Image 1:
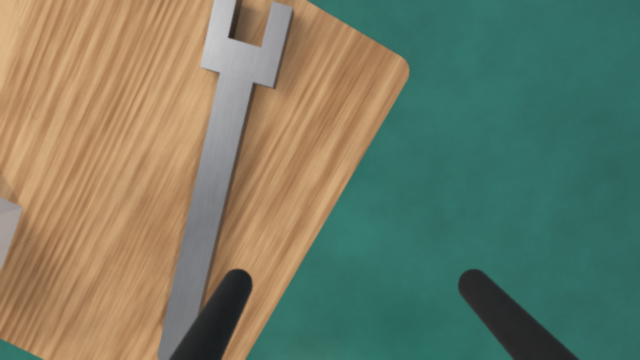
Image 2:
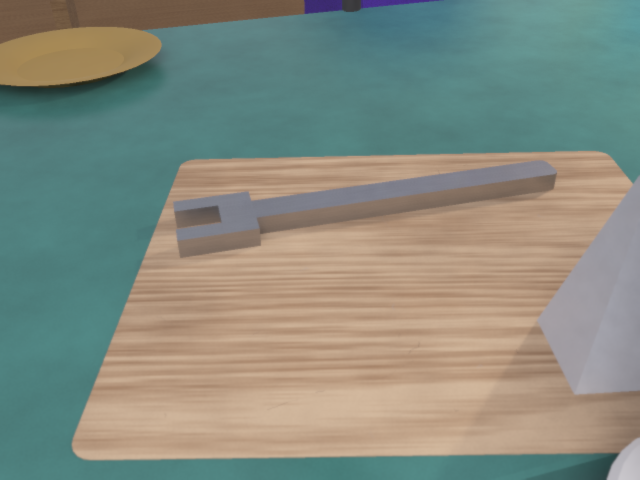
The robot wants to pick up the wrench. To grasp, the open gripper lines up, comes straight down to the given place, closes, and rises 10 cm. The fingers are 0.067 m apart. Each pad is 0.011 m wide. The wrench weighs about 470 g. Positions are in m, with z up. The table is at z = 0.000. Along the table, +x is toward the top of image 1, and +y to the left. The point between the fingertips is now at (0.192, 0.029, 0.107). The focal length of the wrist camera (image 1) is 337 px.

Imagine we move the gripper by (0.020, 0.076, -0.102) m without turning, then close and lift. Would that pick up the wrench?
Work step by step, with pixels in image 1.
Open fingertips: (164, 176) and (271, 176)
Their height above the table: 0.005 m
Way in: clear.
The fingers overlap it by 0.006 m from their tips.
Width at the pads: 0.020 m
Once gripped, the pads press on it about 15° from head-on.
Weight: about 470 g
Center of mass: (216, 177), 0.001 m horizontally from the middle of where it's gripped
The pads can hold that.
Answer: Yes
